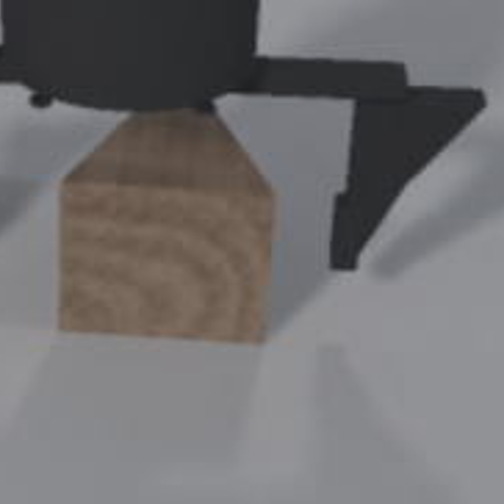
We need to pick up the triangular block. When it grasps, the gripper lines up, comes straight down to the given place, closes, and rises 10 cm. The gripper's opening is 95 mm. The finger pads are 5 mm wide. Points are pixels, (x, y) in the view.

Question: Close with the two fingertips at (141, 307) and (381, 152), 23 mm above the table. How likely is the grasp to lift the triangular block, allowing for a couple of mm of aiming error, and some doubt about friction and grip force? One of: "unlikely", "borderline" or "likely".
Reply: borderline
